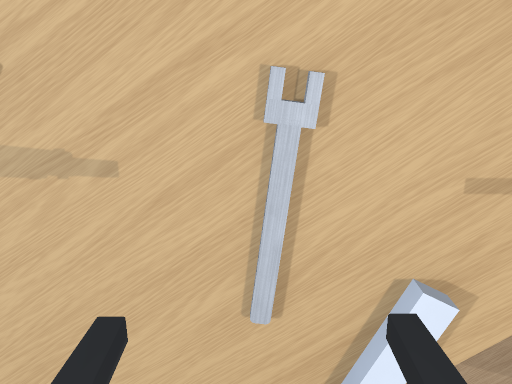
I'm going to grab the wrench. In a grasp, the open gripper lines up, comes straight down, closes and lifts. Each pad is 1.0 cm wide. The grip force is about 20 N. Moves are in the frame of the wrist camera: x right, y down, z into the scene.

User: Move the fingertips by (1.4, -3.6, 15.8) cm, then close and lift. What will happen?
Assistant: It's held firmly, and lifts cleanly.
